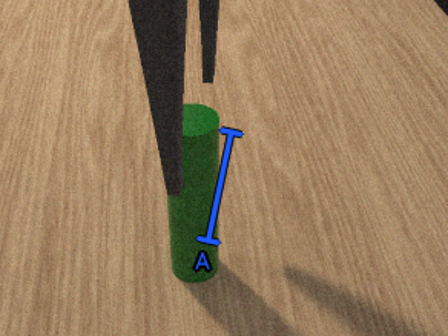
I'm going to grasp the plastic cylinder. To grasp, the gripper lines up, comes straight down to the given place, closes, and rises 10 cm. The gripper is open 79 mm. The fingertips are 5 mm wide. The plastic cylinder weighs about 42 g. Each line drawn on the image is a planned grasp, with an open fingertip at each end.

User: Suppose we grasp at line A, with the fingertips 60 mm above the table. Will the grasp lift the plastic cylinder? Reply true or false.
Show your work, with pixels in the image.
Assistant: Open fingertips: (208, 240) and (231, 132)
Way in: clear.
The fingers overlap it by 34 mm from their tips.
They meet a corner or a slope.
That's too steep for friction to hold.
Answer: false
